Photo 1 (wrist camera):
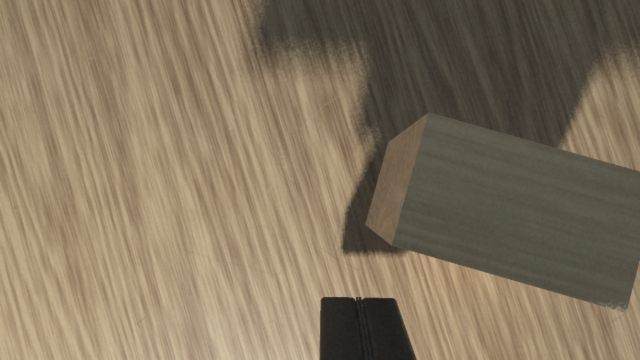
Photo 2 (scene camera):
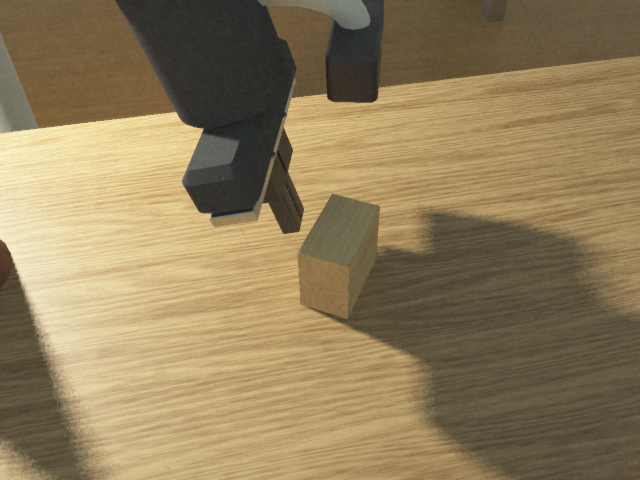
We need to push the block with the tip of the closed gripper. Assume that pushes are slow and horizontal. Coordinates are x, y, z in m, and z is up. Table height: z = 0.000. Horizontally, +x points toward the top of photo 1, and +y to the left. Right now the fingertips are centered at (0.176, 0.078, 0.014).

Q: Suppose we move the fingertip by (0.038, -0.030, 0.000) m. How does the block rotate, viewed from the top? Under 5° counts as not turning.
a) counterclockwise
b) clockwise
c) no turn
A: b

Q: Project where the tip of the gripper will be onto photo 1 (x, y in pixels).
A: (467, 175)

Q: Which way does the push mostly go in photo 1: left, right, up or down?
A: up

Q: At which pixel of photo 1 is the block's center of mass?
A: (477, 206)

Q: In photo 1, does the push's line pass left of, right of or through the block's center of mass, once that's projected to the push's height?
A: Left of it

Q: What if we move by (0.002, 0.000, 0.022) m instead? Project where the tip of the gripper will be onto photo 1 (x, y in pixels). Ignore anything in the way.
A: (369, 341)

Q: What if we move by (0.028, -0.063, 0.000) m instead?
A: (589, 210)
